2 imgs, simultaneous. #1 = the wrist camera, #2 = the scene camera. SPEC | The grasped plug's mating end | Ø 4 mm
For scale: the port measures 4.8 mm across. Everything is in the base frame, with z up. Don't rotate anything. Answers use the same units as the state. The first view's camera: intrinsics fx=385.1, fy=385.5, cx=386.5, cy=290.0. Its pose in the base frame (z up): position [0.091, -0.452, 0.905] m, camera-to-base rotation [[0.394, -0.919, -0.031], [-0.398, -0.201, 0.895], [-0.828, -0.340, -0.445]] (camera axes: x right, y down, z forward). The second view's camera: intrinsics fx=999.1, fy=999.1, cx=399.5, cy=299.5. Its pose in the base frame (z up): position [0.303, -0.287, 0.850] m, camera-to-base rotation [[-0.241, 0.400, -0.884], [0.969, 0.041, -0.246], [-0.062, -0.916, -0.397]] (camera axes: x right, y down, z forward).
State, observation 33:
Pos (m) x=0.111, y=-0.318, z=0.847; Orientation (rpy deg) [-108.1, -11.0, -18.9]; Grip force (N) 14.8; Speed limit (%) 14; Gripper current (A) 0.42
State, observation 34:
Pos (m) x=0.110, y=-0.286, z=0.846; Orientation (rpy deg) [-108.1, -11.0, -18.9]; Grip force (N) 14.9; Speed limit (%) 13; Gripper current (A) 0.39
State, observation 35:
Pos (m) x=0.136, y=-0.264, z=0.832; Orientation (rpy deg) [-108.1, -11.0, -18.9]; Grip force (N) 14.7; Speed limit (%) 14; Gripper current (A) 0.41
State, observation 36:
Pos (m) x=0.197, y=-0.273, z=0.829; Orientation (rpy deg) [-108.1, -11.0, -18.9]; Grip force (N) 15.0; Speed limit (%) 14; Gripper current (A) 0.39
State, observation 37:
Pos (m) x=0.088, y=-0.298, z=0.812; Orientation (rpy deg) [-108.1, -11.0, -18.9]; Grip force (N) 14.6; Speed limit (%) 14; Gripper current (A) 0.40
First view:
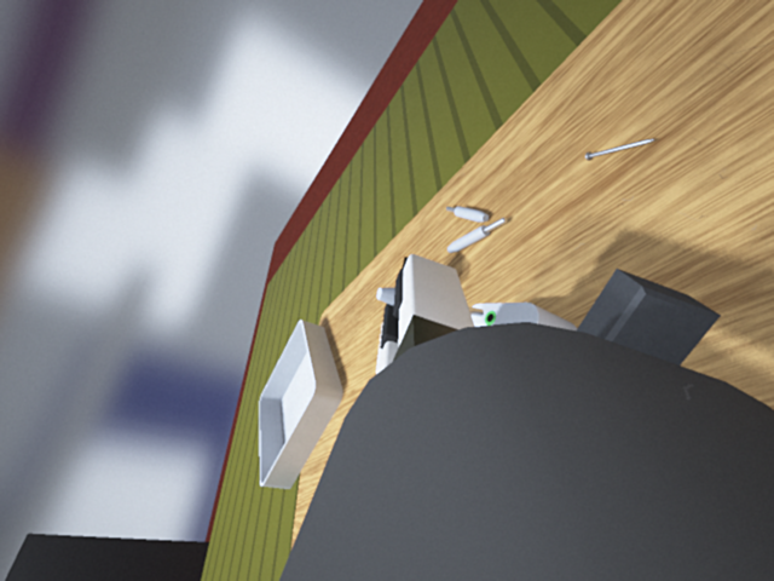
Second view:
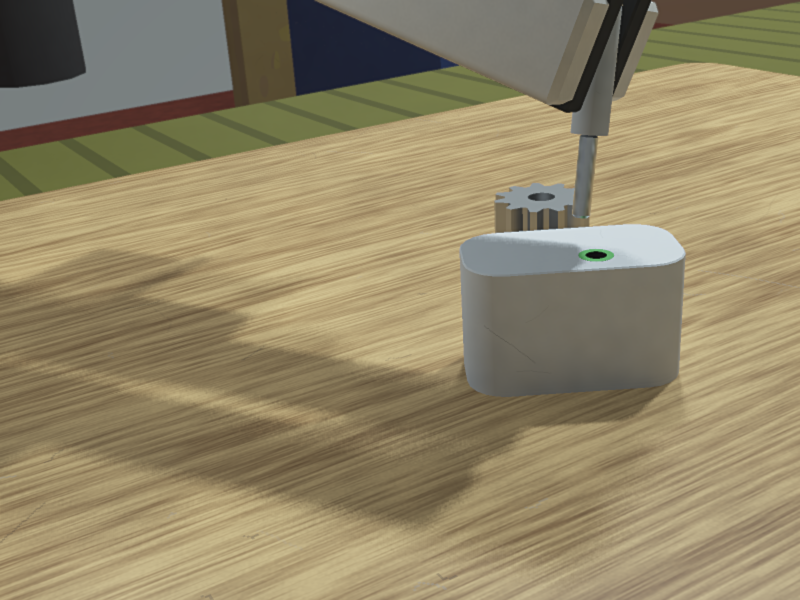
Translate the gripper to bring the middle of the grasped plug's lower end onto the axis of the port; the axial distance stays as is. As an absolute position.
x=0.088, y=-0.295, z=0.812
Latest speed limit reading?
14%
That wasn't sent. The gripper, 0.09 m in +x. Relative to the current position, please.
x=0.090, y=0.000, z=0.000
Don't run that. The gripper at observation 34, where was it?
x=0.110, y=-0.286, z=0.846
